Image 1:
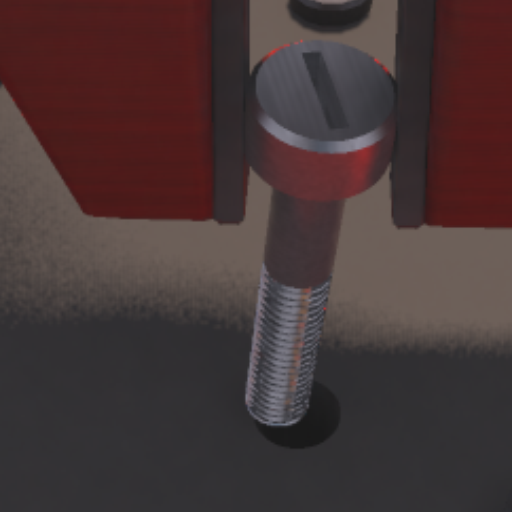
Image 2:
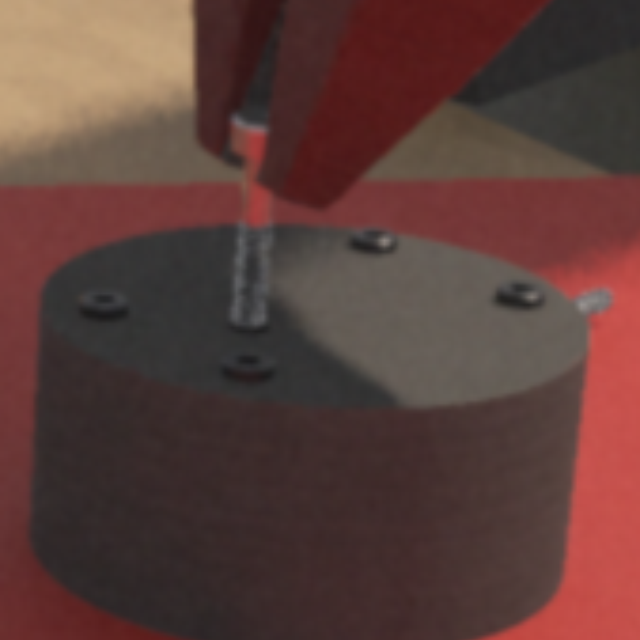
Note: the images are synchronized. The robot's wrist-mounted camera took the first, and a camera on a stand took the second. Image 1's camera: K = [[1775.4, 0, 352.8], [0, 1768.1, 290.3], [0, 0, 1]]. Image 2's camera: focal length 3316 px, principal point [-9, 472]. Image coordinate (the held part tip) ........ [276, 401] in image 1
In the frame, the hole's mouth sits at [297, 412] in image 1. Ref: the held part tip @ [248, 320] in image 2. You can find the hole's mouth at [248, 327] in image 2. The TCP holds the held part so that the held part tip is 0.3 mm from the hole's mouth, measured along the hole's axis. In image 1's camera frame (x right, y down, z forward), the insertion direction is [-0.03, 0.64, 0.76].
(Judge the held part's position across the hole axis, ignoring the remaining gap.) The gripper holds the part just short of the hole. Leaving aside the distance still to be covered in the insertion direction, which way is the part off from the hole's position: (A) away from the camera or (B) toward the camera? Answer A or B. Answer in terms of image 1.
A
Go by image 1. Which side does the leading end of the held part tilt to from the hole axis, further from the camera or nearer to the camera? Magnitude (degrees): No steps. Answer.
2 degrees further
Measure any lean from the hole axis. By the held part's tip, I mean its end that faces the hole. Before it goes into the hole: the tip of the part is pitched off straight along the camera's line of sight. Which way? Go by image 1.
Away from the lens
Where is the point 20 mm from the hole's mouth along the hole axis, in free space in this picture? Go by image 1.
[299, 186]
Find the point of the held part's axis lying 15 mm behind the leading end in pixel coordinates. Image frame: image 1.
[300, 247]
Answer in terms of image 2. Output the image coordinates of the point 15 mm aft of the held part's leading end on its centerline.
[256, 210]
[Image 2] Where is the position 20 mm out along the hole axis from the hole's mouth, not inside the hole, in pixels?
[259, 173]
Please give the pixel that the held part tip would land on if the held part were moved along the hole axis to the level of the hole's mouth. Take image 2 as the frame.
[248, 323]
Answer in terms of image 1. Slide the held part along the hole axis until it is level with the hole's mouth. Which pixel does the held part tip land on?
[276, 404]
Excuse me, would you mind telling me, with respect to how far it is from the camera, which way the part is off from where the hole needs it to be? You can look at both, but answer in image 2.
Too far from the camera
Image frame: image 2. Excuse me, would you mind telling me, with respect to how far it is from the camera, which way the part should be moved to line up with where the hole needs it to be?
Nearer the camera
